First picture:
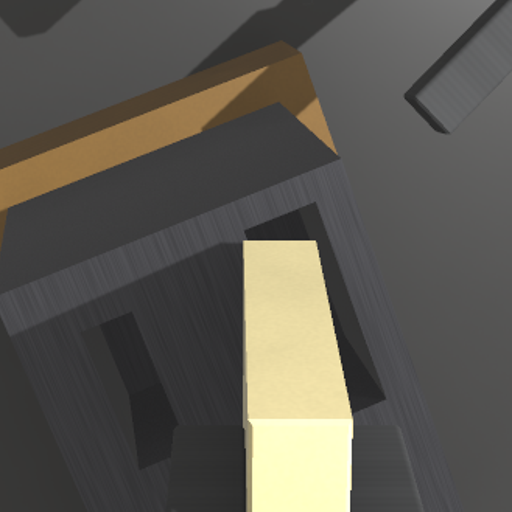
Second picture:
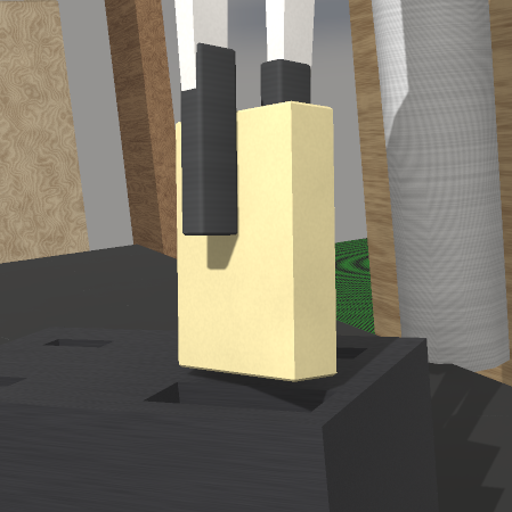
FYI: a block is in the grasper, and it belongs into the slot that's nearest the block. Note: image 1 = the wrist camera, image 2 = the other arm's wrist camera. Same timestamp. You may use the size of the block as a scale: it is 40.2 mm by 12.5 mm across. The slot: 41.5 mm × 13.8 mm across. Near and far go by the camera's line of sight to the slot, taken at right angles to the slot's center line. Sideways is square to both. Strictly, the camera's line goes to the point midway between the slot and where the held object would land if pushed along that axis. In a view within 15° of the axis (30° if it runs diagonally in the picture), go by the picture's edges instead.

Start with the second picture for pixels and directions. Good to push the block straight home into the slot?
No. Tilt the block's tail end 5° left and 8° closer to the camera, pivoting on its leading end. Twist it 20° counterclockwise, as seen from its tail end. Move the block 4 mm left and 8 mm closer to the camera. Then slide it straight in.
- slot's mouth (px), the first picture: [317, 317]
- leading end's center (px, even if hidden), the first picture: [278, 344]
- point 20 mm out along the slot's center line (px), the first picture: [346, 364]
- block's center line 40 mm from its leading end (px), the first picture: [290, 477]
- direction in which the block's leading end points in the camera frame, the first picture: [0.00, -0.24, 0.97]
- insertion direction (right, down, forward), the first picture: [-0.16, -0.18, 0.97]
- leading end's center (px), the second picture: [254, 371]
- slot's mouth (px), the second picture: [239, 396]
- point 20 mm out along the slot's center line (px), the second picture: [229, 307]
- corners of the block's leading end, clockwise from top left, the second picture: [182, 366], [219, 362], [333, 375], [294, 381]
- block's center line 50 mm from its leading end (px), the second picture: [251, 152]
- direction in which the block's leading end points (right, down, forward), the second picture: [0.01, 1.00, -0.01]
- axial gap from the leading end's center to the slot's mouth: 3 mm
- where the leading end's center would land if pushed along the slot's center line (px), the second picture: [255, 383]
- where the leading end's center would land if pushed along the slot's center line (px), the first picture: [274, 337]
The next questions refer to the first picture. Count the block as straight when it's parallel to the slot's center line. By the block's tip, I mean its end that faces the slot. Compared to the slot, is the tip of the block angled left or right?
Right.
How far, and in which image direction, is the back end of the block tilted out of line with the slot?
10° to the left
